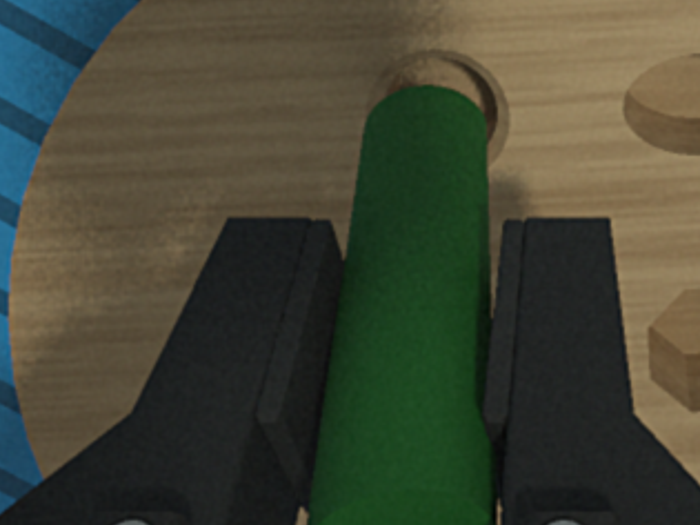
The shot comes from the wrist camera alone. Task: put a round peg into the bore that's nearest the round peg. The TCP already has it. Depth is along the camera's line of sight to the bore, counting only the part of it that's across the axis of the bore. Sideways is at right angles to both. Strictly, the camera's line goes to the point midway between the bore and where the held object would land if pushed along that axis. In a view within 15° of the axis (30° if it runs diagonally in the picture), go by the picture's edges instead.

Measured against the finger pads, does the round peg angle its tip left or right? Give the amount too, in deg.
Left, 8°
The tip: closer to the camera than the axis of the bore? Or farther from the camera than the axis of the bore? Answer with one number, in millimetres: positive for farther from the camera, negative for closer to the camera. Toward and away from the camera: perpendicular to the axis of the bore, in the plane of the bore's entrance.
-1.4
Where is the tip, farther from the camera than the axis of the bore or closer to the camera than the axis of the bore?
Closer
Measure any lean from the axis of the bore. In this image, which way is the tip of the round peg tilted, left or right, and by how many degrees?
Left, 14 degrees
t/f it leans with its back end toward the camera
false
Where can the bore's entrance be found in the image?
x=437, y=118
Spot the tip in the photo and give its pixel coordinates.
x=425, y=133
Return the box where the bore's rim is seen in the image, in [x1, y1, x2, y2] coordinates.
[378, 62, 496, 173]
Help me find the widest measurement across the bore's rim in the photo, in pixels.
118 px
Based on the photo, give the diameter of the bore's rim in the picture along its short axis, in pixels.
110 px
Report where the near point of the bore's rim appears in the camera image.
x=460, y=67
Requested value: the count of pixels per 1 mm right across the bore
7.8
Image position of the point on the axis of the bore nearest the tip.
x=425, y=145
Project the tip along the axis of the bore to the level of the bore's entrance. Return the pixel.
x=437, y=107
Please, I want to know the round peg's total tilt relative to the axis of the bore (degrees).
19°
